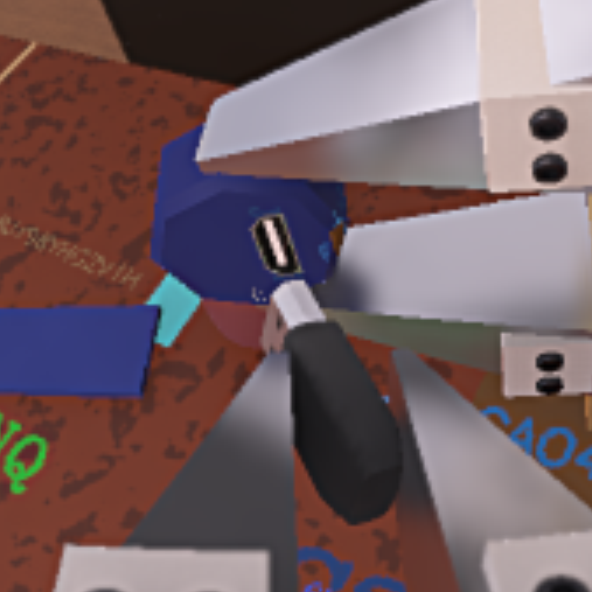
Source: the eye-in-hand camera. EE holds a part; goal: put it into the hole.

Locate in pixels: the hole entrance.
[275, 246]
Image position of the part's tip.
[279, 315]
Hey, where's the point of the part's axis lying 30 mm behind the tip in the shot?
[366, 476]
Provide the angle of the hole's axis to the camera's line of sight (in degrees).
49°
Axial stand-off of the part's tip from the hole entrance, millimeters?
18.5 mm
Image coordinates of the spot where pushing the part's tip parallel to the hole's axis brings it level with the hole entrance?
[278, 222]
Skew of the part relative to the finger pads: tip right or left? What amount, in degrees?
left, 20°
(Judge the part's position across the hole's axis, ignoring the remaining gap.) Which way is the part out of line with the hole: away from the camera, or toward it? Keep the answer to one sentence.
It is out of line toward the camera.
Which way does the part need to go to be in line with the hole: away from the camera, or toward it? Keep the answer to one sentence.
It needs to go away from the camera.
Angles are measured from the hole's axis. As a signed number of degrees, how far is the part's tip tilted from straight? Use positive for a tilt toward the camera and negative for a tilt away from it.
-6°
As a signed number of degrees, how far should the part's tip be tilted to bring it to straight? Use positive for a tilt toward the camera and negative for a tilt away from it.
+6°
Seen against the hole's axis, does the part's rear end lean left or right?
right
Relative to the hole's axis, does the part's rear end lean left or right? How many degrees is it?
right, 20°
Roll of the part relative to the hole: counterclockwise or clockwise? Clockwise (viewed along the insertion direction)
clockwise
